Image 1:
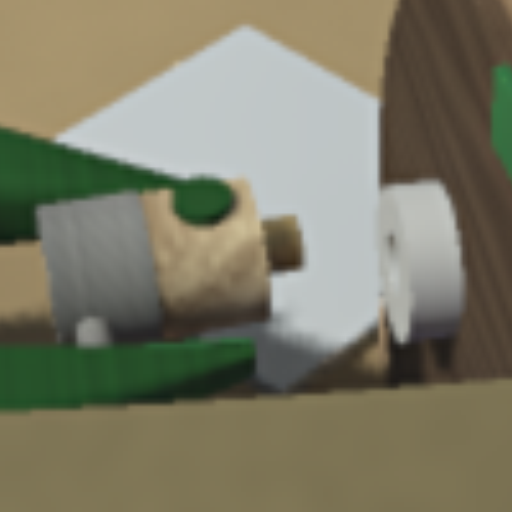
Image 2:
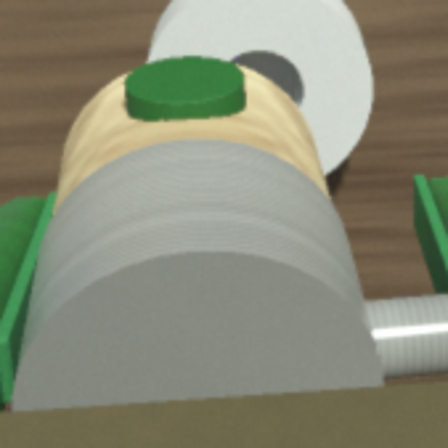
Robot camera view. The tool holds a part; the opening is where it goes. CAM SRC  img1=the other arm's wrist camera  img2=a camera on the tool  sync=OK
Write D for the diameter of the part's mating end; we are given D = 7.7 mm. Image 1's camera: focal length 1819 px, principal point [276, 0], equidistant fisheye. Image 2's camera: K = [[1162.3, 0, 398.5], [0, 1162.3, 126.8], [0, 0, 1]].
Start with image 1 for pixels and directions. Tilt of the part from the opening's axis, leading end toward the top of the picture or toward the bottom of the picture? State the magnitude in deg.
4° up
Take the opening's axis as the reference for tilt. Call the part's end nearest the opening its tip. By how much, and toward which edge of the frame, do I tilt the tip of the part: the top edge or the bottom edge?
4° toward the bottom edge
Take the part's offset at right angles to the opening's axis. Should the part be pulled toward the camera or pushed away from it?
pulled
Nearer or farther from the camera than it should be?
farther
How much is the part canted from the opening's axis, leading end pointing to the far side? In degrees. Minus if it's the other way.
1
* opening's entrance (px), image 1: [393, 264]
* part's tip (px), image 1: [298, 241]
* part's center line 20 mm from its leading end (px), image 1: [152, 266]
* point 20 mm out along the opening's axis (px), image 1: [245, 280]
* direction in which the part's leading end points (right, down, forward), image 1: [0.98, -0.15, 0.16]
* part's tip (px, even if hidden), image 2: [191, 141]
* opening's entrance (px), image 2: [259, 93]
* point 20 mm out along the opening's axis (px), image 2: [264, 189]
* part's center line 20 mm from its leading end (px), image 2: [197, 273]
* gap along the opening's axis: 11.8 mm
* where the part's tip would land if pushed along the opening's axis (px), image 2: [196, 89]
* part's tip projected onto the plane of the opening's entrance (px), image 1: [384, 232]
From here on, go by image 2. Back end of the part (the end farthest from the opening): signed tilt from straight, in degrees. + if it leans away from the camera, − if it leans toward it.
2°
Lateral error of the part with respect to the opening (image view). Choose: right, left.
Left
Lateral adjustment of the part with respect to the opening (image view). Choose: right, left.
Right
